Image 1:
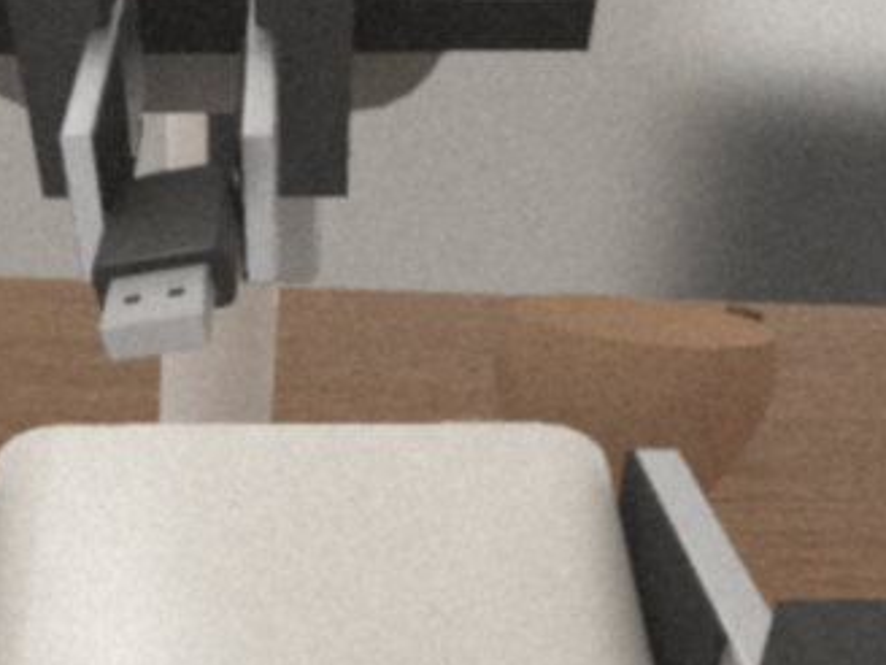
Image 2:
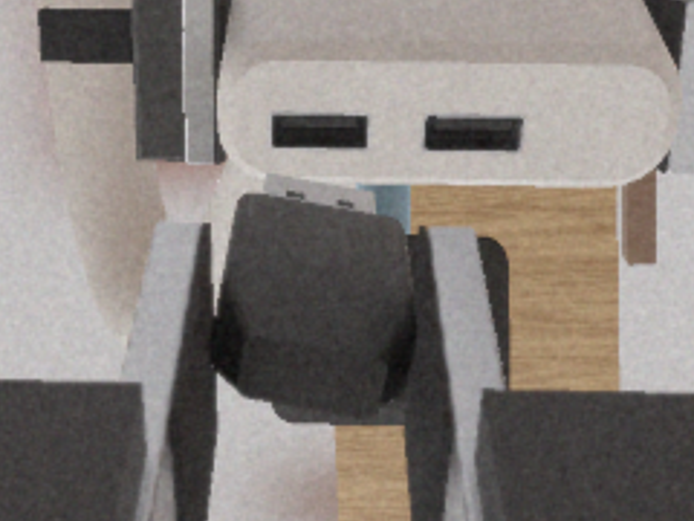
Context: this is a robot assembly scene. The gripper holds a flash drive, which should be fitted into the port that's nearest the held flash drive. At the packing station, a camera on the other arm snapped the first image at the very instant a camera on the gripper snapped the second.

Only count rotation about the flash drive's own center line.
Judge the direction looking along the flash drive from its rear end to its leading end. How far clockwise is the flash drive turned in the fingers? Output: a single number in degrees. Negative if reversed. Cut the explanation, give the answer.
10
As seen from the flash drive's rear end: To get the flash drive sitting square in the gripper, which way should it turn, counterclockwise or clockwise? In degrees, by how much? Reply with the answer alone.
10 degrees counterclockwise
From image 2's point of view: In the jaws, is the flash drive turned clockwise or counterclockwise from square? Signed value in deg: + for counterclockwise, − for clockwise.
-10
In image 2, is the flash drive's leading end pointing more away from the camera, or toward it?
away
